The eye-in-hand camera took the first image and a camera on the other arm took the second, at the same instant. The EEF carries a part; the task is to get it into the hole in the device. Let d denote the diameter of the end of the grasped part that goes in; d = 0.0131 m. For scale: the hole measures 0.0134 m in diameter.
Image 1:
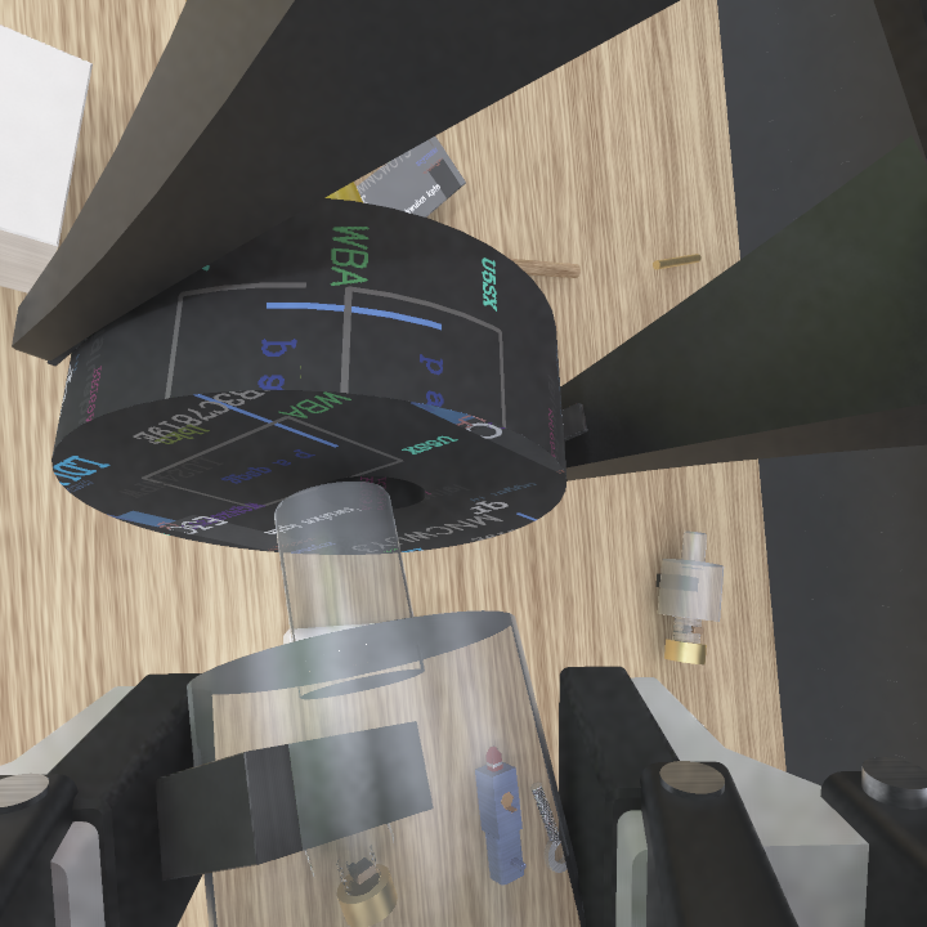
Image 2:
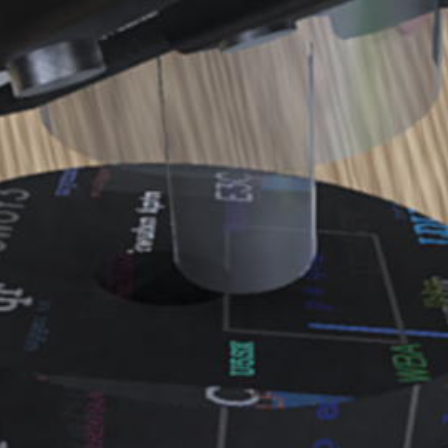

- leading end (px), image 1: (332, 502)
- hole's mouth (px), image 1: (371, 494)
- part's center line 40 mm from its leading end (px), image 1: (398, 892)
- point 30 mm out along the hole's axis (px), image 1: (365, 754)
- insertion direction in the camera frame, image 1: [-0.02, -0.94, 0.35]
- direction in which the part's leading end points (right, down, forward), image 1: [-0.22, -0.91, 0.35]
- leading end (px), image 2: (245, 257)
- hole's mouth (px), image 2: (163, 276)
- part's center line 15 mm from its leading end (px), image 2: (237, 109)
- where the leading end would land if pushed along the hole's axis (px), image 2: (242, 288)
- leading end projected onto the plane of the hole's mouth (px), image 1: (333, 476)
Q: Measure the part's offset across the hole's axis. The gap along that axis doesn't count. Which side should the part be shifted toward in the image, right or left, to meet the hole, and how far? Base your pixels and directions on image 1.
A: Right, 4.6 mm
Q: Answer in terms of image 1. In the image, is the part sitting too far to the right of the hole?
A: No
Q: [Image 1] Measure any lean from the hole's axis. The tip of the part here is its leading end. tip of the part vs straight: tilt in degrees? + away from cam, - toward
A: +1.9°
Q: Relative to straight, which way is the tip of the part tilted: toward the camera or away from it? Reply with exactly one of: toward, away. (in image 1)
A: away
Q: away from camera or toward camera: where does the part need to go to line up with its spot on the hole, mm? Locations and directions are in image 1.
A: away from camera, 6.1 mm
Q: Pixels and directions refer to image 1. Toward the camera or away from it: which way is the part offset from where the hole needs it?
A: Toward
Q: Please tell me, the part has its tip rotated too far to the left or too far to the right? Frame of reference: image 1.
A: Too far to the left.
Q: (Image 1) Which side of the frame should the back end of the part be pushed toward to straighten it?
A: Left
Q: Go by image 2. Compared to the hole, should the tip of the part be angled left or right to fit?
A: Left.
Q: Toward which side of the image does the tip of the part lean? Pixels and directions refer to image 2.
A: Right
